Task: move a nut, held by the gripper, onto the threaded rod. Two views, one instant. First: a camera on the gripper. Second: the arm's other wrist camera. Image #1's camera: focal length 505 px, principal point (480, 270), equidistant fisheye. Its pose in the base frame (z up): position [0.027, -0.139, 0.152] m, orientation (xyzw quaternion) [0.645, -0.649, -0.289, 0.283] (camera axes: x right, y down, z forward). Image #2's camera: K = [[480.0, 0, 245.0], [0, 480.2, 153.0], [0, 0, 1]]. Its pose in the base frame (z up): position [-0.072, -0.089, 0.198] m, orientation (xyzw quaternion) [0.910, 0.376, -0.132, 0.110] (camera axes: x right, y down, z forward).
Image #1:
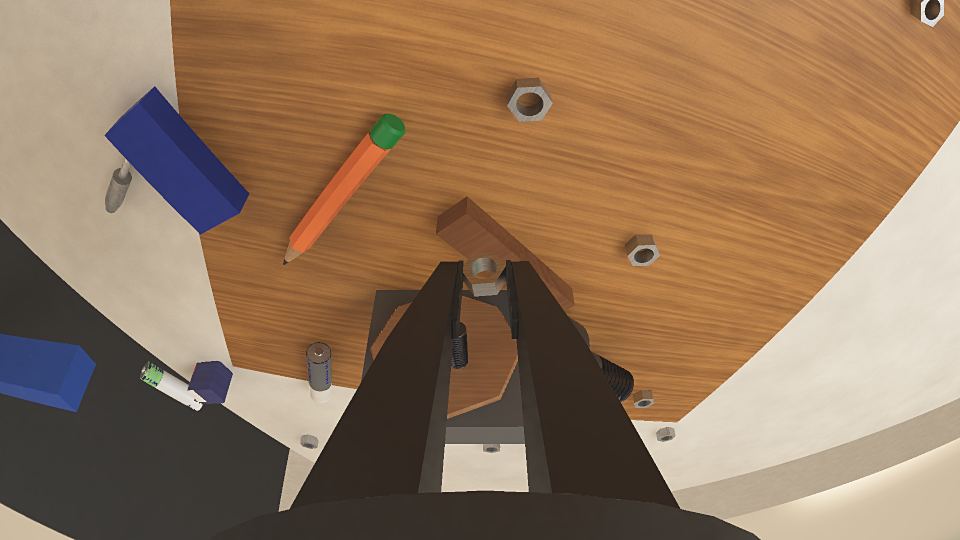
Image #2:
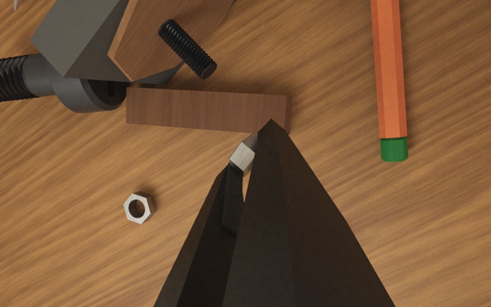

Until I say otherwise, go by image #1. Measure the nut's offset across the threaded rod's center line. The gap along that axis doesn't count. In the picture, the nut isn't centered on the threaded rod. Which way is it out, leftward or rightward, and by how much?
Rightward, 11.2 mm
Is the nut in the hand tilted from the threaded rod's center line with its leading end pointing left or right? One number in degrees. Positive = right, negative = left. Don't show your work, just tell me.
7
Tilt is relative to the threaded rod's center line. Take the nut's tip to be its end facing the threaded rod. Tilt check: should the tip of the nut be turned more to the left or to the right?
left
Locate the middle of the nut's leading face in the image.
(485, 280)
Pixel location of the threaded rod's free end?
(456, 329)
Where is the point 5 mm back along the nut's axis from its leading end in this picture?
(483, 271)
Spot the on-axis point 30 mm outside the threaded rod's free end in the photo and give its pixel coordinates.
(452, 276)
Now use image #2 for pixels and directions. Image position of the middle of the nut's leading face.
(241, 148)
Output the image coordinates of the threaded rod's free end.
(209, 71)
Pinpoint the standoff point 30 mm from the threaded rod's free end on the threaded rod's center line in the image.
(268, 132)
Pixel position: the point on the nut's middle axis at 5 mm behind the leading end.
(252, 157)
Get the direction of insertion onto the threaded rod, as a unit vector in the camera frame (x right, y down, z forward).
[-0.68, -0.71, 0.16]
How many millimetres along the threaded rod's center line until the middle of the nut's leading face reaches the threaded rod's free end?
26.8 mm
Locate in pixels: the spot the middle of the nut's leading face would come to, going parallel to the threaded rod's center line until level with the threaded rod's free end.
(190, 95)
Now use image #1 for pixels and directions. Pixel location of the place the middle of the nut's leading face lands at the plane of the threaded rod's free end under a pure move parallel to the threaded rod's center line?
(485, 327)
